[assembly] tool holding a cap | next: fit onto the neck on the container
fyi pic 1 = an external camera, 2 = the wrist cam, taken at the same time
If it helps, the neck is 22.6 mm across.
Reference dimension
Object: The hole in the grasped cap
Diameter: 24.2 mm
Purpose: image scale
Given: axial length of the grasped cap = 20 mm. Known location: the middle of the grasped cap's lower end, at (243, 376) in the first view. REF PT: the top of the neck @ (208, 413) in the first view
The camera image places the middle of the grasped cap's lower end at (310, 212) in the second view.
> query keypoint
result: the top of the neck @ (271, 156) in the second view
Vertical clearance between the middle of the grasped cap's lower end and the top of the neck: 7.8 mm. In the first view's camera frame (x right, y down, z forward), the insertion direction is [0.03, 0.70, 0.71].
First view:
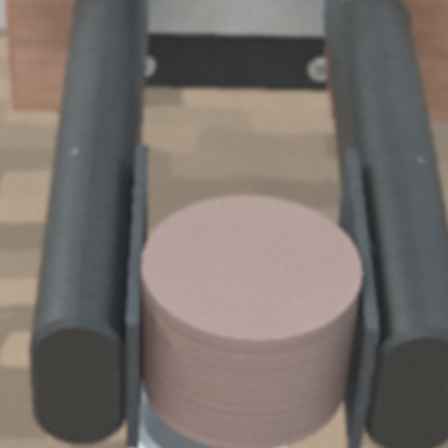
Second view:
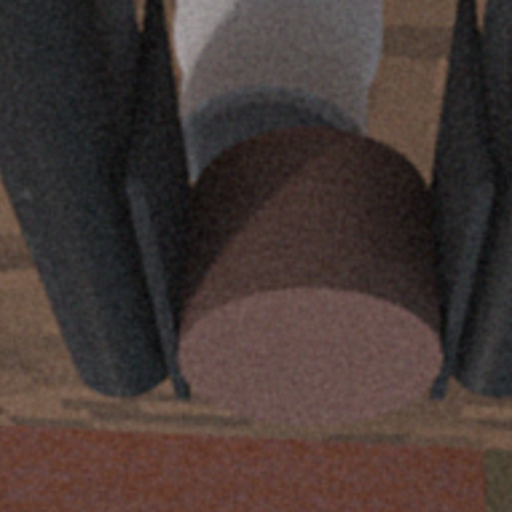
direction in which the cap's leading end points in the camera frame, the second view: [0.00, -0.90, 0.44]
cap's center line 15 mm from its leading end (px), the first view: (249, 295)
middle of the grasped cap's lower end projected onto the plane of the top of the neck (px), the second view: (312, 157)
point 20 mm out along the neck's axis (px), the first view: (208, 314)
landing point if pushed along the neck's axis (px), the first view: (242, 413)
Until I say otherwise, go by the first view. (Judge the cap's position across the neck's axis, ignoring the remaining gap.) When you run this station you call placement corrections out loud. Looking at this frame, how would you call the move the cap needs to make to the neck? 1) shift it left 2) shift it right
1
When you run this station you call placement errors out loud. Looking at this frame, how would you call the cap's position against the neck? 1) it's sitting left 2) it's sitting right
2
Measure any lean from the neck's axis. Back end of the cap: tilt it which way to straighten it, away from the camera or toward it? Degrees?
Toward the camera, 3°
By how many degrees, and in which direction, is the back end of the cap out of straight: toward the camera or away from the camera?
3°, away from the camera
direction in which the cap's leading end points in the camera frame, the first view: [0.00, 0.74, 0.67]
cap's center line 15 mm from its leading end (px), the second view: (310, 322)
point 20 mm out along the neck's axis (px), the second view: (263, 302)
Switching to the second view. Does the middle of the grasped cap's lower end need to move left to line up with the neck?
yes
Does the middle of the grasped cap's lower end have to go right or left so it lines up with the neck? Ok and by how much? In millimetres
left, 5 mm
